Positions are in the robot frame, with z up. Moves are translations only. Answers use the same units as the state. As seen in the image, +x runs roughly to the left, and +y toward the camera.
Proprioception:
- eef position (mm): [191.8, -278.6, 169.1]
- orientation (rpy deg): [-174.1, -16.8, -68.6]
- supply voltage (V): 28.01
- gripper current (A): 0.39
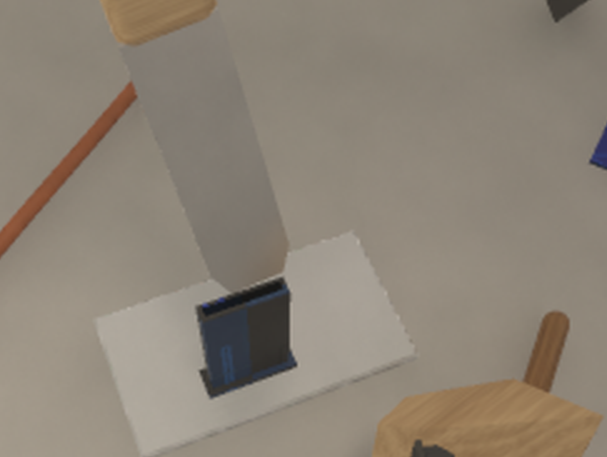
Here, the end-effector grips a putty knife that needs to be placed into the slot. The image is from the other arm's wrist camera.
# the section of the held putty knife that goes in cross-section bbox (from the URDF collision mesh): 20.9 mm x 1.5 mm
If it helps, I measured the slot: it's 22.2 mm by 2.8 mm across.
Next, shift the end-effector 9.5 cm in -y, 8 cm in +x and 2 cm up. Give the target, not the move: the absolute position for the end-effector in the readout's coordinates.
[271.8, -373.6, 189.1]
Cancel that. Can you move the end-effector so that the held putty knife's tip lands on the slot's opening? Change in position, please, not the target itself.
[4.0, -0.2, -9.3]
